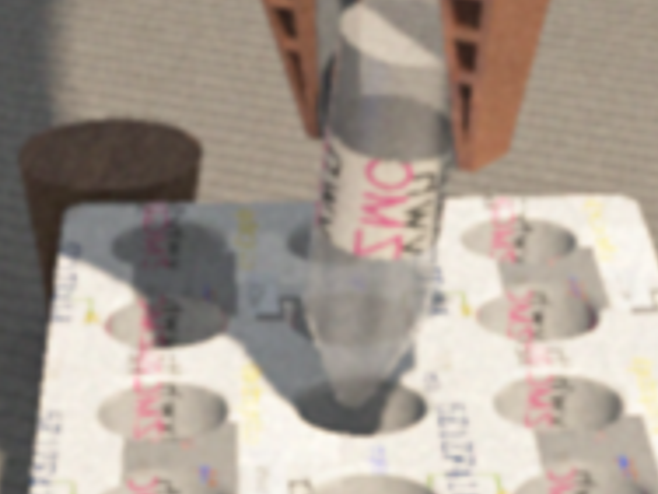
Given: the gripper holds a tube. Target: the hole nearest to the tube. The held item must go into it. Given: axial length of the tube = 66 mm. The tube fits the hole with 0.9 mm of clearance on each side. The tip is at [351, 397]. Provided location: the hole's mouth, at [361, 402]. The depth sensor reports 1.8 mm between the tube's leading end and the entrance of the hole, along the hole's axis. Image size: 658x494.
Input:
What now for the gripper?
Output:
Swing the tube's rear end 7° to the left and 10° further from the camera, pivoting on its tip. Shift the tube 1.5 mm to the right and 1.7 mm further from the camera. Then slide it straight in.
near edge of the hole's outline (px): [361, 434]
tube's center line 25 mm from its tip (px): [371, 266]
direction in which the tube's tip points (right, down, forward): [-0.12, 0.86, 0.50]
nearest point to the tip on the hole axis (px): [361, 392]
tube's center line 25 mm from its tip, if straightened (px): [351, 252]
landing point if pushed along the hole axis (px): [351, 408]
